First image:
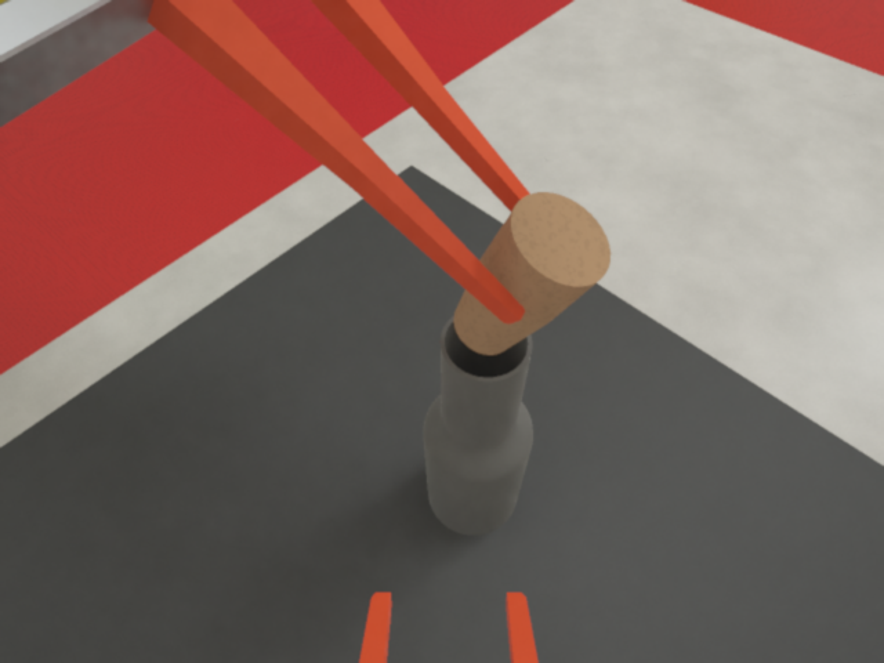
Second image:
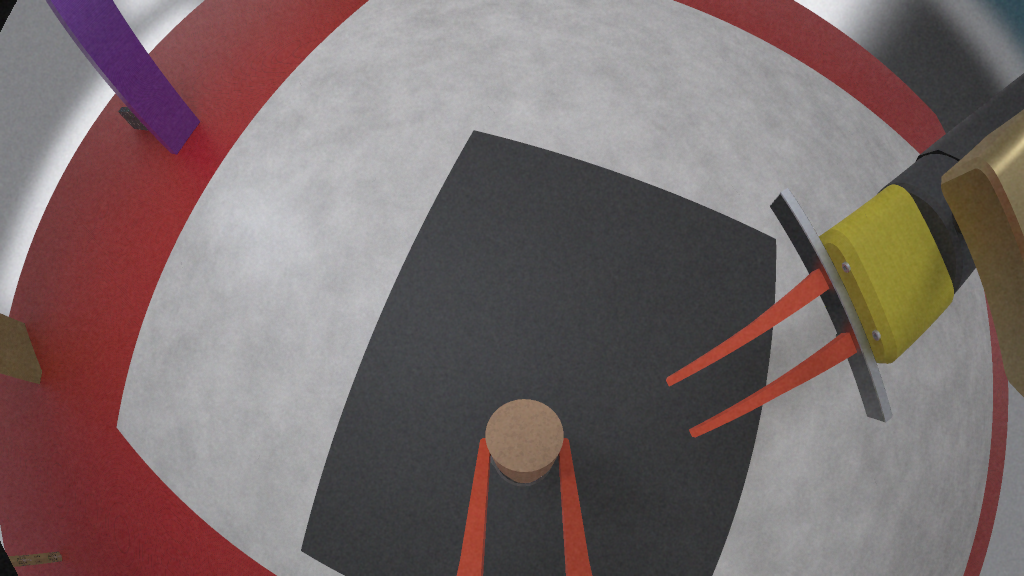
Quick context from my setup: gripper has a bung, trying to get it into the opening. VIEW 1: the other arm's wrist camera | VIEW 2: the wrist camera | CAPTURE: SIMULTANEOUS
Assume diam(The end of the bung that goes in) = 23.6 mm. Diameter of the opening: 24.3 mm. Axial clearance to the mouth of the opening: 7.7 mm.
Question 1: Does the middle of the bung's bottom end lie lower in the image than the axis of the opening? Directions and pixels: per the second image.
yes

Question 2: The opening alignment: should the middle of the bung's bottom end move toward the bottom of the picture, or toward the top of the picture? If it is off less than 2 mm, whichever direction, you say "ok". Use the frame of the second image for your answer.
ok

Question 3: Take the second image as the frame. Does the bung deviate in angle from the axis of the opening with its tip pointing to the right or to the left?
right

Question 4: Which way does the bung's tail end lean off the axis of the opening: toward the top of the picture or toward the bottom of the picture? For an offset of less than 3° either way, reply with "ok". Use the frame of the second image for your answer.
up

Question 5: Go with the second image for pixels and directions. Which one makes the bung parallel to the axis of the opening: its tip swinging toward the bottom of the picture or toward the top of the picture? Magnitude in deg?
up, 21.4°
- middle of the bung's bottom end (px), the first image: (484, 325)
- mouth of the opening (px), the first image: (486, 341)
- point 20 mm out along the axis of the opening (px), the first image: (490, 299)
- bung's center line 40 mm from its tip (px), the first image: (554, 245)
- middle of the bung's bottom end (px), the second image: (524, 463)
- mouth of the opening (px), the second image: (523, 458)
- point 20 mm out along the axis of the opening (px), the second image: (525, 465)
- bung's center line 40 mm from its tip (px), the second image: (524, 437)
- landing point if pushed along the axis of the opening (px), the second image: (523, 460)
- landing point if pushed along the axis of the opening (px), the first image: (482, 340)

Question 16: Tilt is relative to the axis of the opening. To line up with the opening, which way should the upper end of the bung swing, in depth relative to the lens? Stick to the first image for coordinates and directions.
Away from the lens

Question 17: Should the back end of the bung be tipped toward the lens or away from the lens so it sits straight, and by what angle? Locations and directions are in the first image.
Away from the lens, 4.3°
